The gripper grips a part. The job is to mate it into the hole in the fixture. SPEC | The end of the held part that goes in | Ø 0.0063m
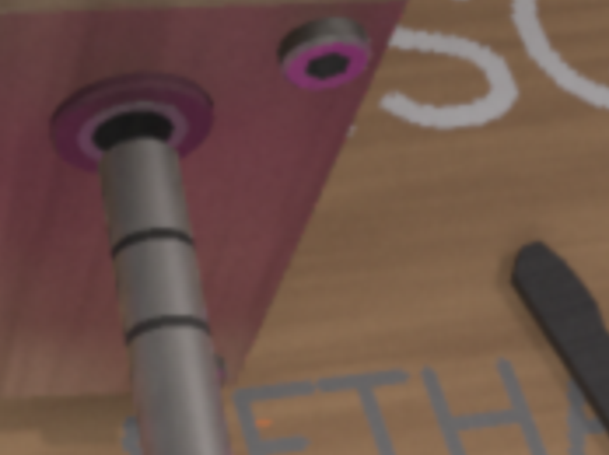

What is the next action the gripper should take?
It's lined up and straight, so guide it straight in.
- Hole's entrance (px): (132, 133)
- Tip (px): (135, 152)
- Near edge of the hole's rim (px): (128, 110)
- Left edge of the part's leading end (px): (108, 157)
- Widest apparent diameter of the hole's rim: 83 px
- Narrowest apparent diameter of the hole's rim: 45 px
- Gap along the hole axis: 1.9 mm
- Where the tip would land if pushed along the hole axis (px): (132, 133)
